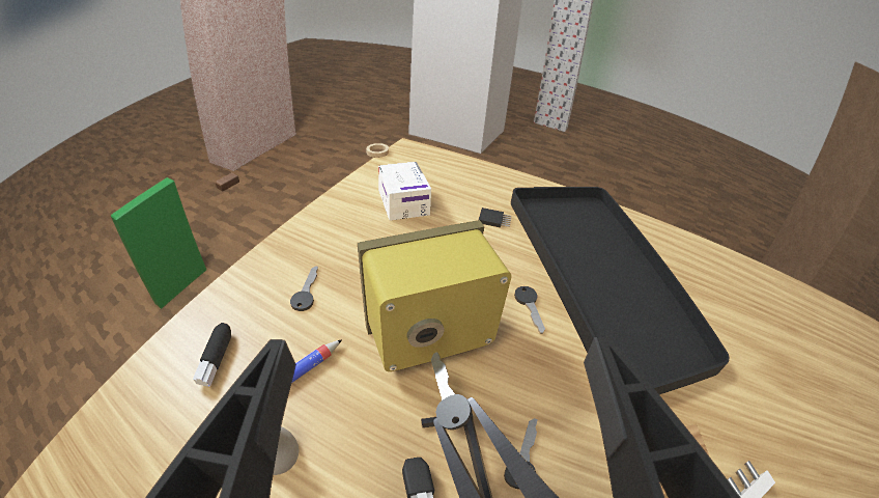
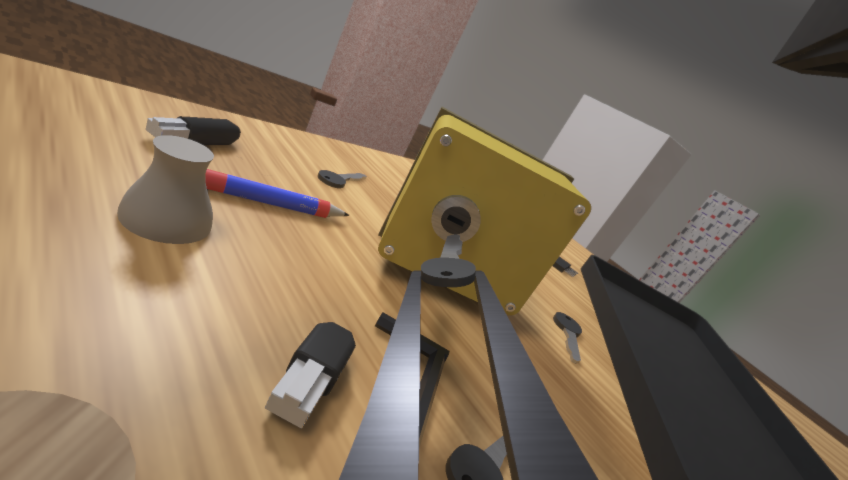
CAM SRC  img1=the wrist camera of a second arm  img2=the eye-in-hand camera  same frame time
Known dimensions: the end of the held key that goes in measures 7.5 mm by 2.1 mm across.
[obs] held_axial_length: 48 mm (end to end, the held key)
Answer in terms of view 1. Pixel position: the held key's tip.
(436, 353)
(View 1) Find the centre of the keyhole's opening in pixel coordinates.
(426, 335)
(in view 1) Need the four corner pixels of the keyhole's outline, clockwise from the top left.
(420, 335), (433, 332), (433, 335), (419, 338)
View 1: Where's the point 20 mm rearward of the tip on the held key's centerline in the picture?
(444, 382)
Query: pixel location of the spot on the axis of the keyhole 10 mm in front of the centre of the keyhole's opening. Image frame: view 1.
(432, 348)
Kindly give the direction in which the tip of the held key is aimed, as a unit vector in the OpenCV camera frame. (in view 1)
[-0.24, -0.62, 0.75]
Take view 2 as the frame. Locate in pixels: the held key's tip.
(456, 236)
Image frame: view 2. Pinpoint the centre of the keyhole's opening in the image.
(455, 220)
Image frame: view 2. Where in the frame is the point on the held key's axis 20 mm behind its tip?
(452, 252)
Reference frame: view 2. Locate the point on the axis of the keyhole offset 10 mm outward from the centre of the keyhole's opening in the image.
(456, 228)
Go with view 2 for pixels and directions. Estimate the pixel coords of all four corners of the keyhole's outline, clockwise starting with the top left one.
(449, 214), (465, 221), (462, 226), (446, 219)
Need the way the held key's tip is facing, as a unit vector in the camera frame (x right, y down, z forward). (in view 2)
[0.15, -0.31, 0.94]
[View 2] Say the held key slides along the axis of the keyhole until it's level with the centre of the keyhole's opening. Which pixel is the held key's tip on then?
(456, 225)
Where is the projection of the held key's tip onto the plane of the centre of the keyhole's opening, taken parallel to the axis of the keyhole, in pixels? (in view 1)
(428, 336)
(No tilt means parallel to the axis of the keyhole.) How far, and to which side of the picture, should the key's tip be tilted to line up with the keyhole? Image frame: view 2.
5.0° to the left
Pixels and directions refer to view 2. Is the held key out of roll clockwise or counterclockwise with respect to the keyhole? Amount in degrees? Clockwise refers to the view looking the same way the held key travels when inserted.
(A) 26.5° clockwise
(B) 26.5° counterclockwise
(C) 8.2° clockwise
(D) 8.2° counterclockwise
B
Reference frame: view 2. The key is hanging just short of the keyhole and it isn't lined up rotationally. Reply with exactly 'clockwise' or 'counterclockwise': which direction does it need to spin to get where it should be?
clockwise
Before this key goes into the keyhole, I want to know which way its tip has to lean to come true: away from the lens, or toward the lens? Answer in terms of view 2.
Toward the lens
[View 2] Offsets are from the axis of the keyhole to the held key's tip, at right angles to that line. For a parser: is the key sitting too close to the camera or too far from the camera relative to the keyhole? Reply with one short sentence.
It is too far from the camera.
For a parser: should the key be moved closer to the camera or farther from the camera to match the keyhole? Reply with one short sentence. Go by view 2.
It should be moved closer to the camera.
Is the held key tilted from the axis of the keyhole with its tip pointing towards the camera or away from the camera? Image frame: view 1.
Away
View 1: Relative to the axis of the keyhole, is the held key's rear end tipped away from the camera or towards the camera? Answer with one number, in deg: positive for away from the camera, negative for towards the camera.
-4.9
